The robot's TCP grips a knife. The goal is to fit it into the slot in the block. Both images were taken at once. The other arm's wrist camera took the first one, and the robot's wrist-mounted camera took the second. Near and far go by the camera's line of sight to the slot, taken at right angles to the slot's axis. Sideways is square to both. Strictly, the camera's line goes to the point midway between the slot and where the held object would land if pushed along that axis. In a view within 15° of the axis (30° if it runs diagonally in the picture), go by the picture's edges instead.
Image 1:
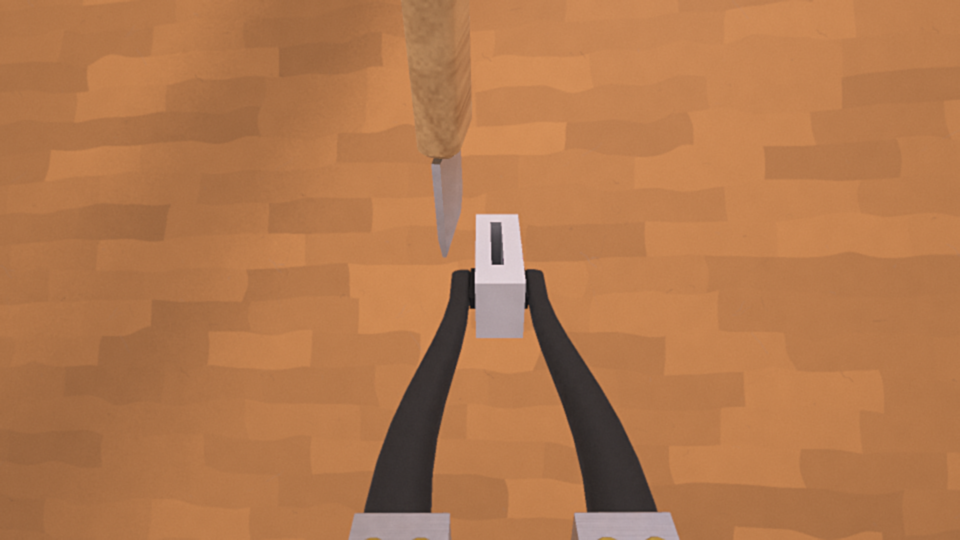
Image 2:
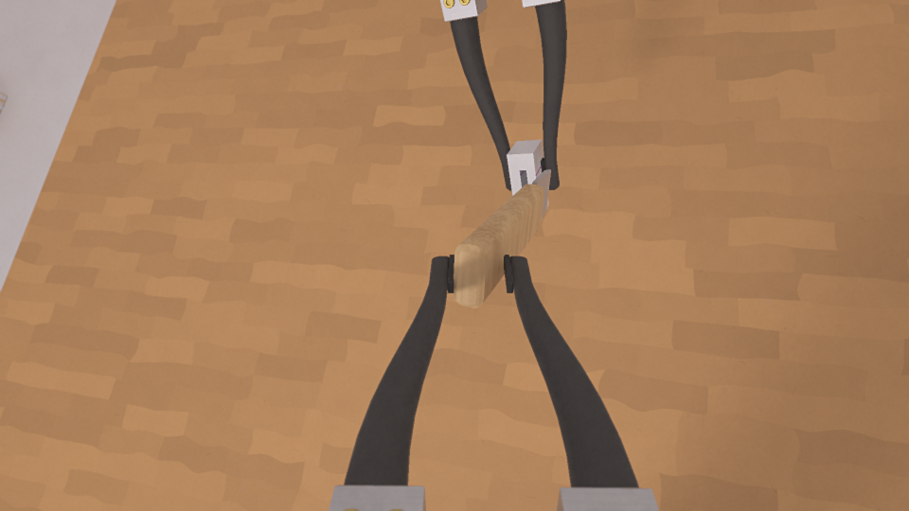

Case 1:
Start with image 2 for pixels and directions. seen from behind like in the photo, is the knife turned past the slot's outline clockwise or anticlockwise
clockwise

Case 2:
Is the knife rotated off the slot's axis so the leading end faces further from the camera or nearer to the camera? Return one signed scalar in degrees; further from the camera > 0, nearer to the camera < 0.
9

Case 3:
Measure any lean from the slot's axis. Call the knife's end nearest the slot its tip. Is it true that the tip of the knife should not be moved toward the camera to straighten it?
No

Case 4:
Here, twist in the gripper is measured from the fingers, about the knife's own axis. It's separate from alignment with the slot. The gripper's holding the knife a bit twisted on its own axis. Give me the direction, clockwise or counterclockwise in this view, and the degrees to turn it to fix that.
Counterclockwise, 3°

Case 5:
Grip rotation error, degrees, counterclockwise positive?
-3°

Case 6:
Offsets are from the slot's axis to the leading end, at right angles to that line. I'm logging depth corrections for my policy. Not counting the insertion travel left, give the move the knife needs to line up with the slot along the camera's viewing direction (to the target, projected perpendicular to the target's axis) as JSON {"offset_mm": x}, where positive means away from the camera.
{"offset_mm": 10.3}

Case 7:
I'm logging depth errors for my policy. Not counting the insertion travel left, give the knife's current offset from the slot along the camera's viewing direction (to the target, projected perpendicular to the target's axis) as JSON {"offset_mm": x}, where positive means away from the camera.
{"offset_mm": -10.3}

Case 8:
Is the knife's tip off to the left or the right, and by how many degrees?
The right, 5°

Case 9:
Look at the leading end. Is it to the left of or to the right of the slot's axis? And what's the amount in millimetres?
Right, 9.9 mm

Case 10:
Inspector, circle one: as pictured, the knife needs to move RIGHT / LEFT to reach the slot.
Left
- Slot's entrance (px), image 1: (496, 242)
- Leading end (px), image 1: (452, 233)
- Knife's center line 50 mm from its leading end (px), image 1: (442, 79)
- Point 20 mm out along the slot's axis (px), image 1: (497, 185)
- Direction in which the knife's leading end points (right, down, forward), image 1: [0.01, 0.70, 0.72]
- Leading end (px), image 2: (547, 189)
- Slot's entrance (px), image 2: (525, 191)
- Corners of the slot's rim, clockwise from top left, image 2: (519, 170), (526, 170), (531, 212), (525, 212)
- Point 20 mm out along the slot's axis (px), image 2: (516, 208)
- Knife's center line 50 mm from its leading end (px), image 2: (523, 217)
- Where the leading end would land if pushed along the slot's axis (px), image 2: (549, 185)
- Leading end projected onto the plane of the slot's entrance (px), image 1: (452, 248)
